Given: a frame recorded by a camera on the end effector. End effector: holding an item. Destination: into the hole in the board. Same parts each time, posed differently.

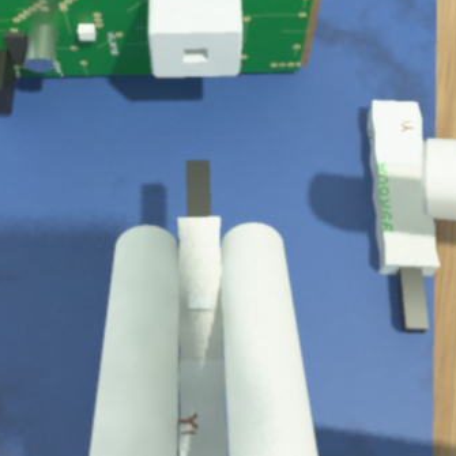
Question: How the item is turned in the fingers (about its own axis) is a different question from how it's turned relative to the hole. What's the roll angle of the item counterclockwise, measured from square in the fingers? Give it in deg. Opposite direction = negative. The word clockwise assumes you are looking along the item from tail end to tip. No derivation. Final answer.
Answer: 0
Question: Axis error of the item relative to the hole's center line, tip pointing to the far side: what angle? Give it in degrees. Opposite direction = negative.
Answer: 0
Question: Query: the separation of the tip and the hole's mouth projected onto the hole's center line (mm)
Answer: 19.5 mm

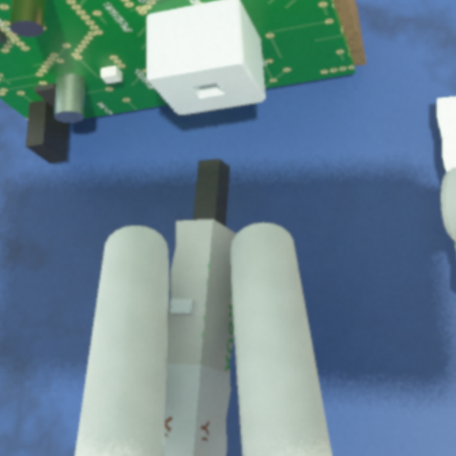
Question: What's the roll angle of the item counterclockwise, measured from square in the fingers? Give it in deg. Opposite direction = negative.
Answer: 27
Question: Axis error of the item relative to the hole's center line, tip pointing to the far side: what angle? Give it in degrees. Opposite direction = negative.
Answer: -1
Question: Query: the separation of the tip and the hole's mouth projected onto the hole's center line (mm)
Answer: 10.3 mm

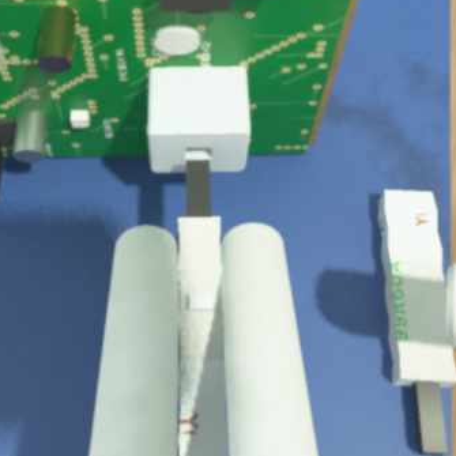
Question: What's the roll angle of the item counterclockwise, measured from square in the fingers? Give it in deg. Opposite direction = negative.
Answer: -1
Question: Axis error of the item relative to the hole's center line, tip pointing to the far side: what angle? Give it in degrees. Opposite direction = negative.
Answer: 0
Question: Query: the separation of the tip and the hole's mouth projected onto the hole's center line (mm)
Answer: 1.8 mm

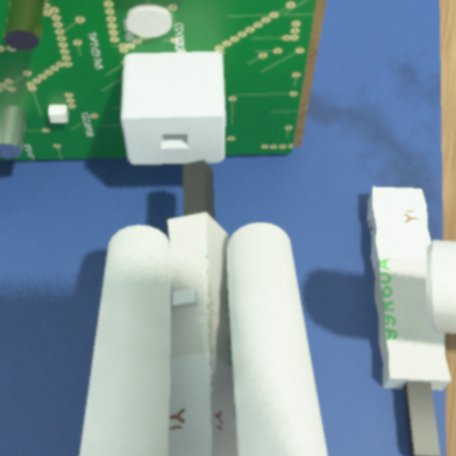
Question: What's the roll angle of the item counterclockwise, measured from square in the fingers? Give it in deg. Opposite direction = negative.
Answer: 22
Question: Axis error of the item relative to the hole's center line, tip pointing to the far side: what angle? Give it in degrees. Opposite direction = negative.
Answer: 0
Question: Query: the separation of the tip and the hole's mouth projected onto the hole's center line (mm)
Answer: 2.0 mm

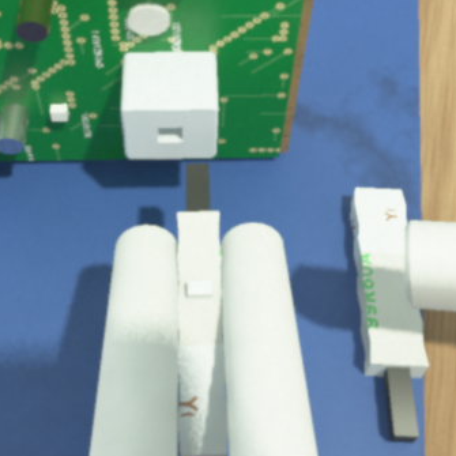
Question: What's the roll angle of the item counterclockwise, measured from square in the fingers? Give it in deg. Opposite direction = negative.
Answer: 0
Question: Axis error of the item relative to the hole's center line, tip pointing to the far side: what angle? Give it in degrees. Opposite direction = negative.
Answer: 2
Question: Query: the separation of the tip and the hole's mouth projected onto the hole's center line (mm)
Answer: 6.5 mm

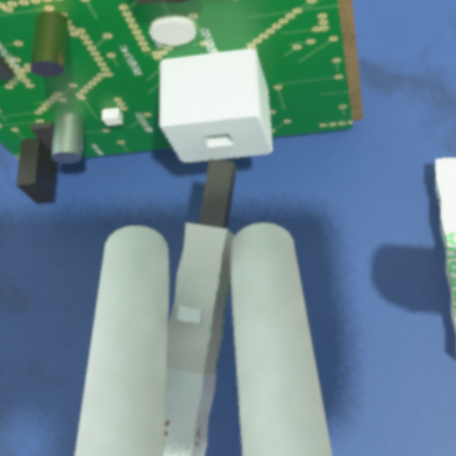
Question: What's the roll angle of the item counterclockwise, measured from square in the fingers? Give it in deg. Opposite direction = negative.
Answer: 12
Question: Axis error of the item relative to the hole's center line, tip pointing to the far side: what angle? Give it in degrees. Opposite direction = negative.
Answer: -11
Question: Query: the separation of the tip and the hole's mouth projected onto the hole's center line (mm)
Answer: 4.1 mm

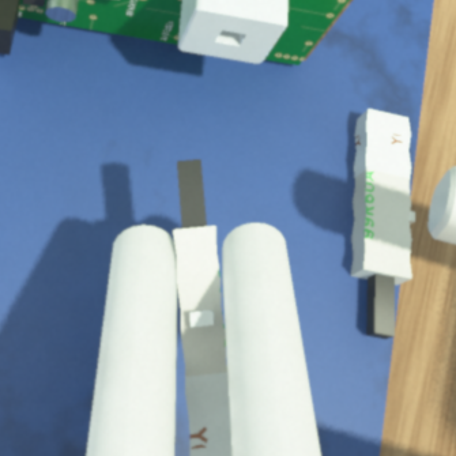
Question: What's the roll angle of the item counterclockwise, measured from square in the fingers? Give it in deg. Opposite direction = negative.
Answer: 0
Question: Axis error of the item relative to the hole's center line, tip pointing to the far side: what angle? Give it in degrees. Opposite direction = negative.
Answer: -10
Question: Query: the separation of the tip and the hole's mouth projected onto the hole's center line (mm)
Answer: 22.2 mm

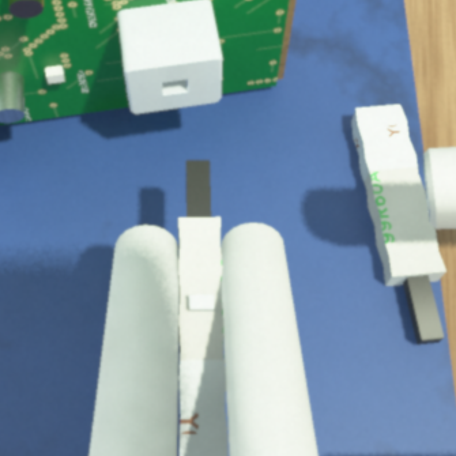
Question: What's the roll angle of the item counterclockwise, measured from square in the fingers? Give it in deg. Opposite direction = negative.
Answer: -2
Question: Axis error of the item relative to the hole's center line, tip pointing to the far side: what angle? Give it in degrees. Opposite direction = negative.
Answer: 0
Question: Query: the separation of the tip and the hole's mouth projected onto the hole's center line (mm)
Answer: 12.5 mm
